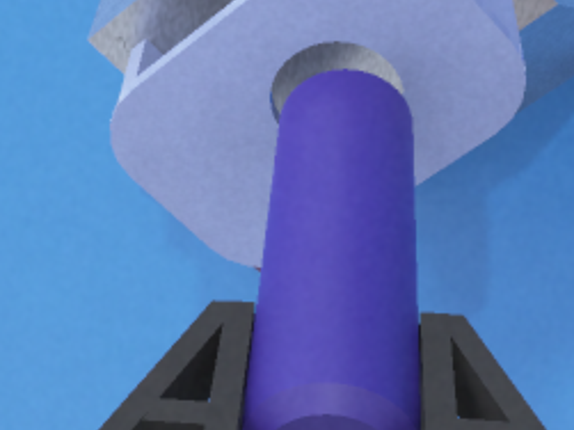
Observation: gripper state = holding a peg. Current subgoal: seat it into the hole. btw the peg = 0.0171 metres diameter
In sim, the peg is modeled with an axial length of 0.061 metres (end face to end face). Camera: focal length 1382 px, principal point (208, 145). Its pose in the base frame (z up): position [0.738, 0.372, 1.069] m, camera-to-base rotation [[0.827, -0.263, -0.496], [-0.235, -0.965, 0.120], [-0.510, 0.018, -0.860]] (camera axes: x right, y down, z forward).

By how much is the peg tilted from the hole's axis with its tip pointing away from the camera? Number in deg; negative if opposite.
1
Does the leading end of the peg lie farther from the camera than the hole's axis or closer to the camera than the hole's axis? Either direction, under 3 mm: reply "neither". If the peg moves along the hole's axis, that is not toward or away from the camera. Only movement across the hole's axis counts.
neither
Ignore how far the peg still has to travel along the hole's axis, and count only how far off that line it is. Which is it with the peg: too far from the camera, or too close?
Too far from the camera, 1.3 mm.
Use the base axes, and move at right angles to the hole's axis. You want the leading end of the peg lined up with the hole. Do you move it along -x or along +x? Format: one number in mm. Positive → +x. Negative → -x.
-0.5
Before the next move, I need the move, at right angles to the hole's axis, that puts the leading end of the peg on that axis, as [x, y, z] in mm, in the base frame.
[-0.5, 1.3, 1.2]
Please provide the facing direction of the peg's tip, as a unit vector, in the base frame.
[-0.18, 0.60, -0.78]
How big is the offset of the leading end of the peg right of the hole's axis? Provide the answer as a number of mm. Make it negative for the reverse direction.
1.3
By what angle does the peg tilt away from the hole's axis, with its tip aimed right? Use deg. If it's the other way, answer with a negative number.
1
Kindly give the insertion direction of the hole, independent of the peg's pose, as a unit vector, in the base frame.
[-0.19, 0.62, -0.76]
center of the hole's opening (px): (336, 99)
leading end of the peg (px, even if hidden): (346, 118)
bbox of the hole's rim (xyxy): [270, 41, 404, 154]
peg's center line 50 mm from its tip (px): (333, 386)
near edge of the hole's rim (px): (337, 41)
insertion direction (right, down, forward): [0.09, -0.56, 0.82]
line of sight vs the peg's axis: 32 deg
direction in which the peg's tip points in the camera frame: [0.11, -0.55, 0.83]
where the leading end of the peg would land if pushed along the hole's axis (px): (346, 108)
